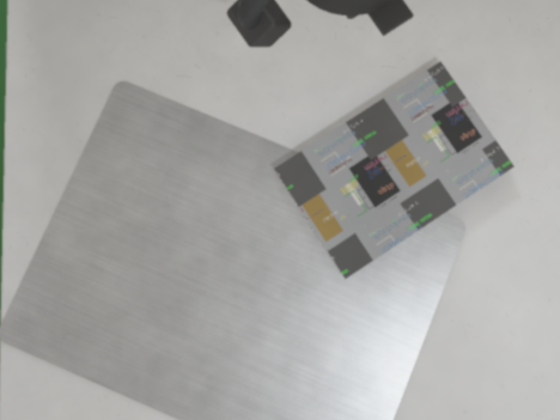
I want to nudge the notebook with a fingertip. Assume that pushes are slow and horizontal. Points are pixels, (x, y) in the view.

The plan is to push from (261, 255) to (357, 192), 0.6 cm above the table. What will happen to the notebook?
It slides along with almost no turn.
